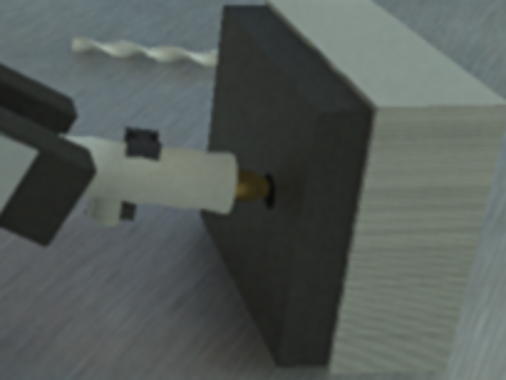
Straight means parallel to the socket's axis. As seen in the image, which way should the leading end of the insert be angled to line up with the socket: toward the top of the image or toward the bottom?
top
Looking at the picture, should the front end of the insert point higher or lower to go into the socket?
higher
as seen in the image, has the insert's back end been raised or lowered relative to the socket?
it's been raised.
